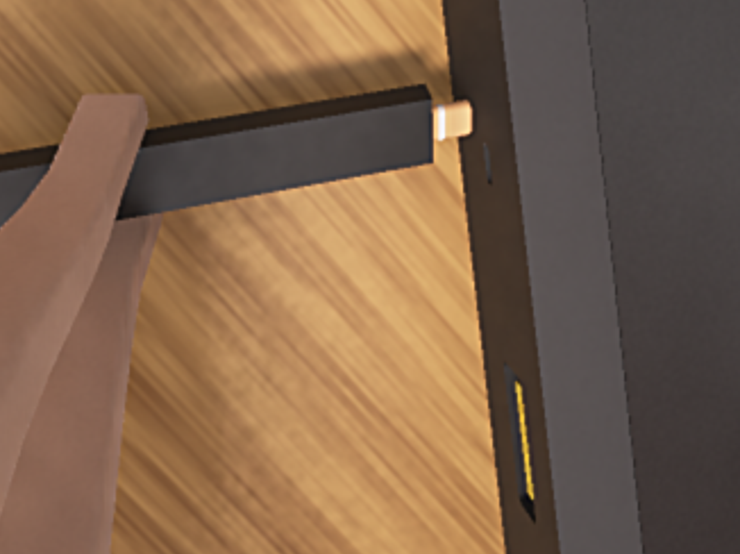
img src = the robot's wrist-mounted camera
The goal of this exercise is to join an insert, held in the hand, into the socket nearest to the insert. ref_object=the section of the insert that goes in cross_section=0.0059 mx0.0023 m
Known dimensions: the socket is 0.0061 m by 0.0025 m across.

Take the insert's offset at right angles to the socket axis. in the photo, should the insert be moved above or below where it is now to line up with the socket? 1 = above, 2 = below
2
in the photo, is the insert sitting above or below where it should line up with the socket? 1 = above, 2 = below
1
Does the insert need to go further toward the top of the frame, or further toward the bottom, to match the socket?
Further toward the bottom
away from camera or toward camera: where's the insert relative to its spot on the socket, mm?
away from camera, 5 mm
